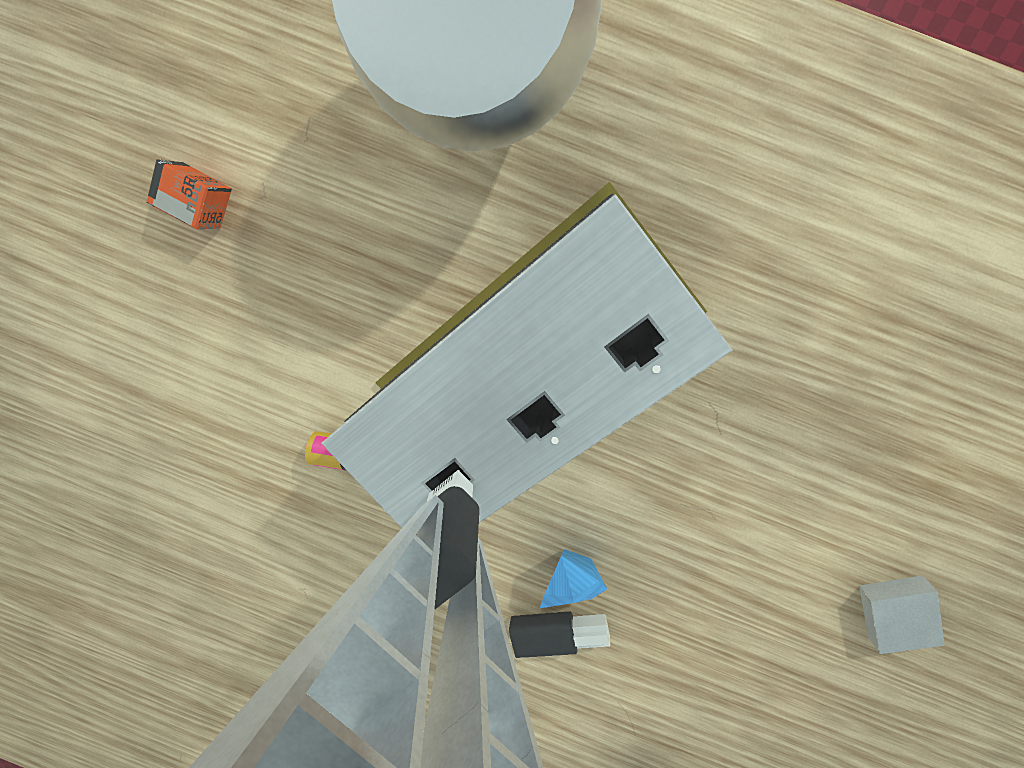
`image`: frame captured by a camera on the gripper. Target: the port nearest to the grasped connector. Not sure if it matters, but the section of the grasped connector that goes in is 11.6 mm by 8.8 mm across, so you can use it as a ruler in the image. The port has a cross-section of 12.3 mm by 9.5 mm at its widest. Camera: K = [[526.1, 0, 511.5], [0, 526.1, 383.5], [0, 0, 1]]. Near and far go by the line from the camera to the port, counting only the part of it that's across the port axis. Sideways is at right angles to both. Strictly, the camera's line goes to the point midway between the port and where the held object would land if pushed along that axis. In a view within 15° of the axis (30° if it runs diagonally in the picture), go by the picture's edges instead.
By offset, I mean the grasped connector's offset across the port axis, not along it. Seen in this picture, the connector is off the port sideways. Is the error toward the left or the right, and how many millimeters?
Toward the right, 2 mm
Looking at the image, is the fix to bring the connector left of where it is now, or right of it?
The fix is to bring it left.
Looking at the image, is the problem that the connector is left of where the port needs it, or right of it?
It's right of it.
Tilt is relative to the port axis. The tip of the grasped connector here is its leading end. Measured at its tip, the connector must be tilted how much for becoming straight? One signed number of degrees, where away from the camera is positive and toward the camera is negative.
-7°
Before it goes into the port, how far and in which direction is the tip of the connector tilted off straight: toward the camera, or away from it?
7° away from the camera
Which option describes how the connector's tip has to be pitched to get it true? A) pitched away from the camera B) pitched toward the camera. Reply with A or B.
B
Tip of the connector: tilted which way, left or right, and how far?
7° to the left
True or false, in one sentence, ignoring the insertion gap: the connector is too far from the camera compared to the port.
True, it is too far from the camera.
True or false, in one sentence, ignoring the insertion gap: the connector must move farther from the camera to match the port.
False, it must not move farther from the camera.
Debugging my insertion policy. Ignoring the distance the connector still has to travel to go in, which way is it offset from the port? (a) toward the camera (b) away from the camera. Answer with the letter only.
b
